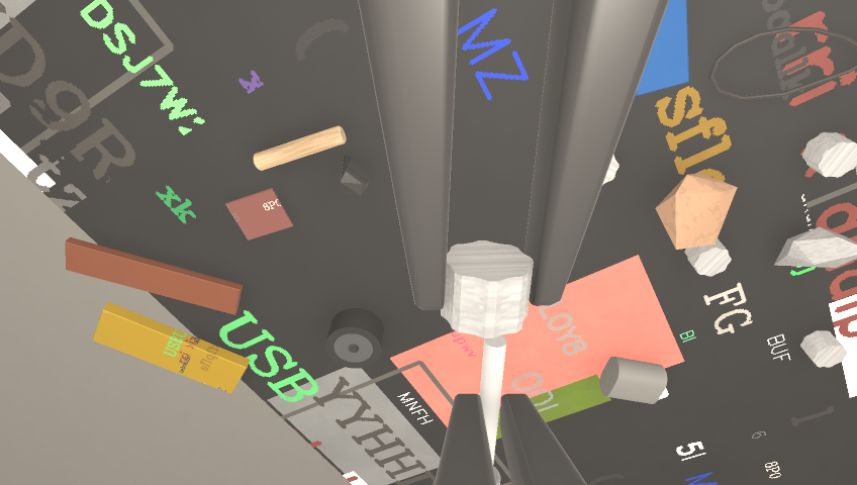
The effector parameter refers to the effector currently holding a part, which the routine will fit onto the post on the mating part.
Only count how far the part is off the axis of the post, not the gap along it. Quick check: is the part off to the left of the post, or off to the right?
It's off to the left.
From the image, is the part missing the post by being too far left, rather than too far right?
Yes
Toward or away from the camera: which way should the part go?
Toward the camera
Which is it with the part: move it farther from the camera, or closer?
Move it closer to the camera, 1 mm.
